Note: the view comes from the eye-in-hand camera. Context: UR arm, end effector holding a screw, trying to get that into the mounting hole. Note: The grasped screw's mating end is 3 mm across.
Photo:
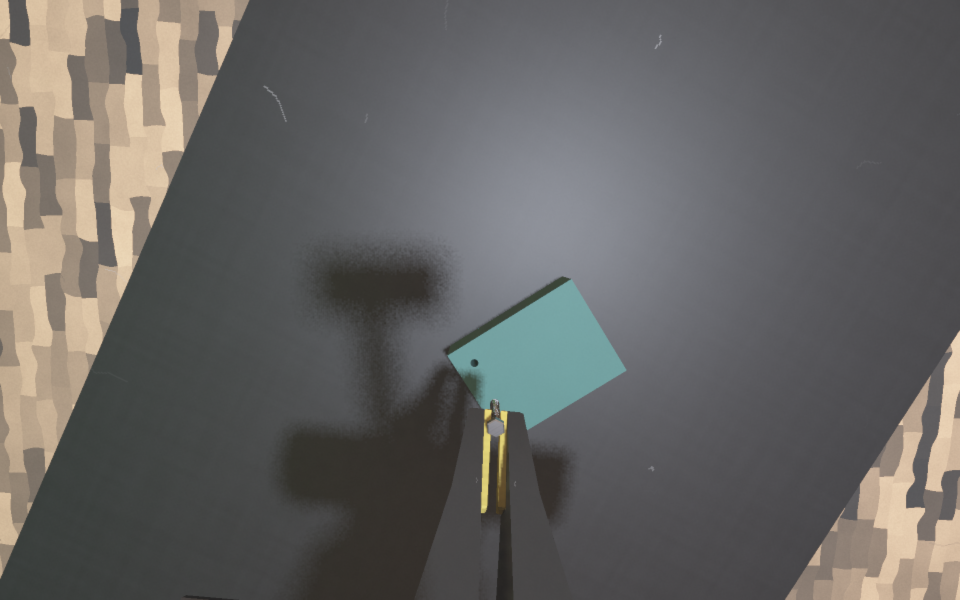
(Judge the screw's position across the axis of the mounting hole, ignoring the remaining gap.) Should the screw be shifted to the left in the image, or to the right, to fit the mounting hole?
It should be shifted to the left.
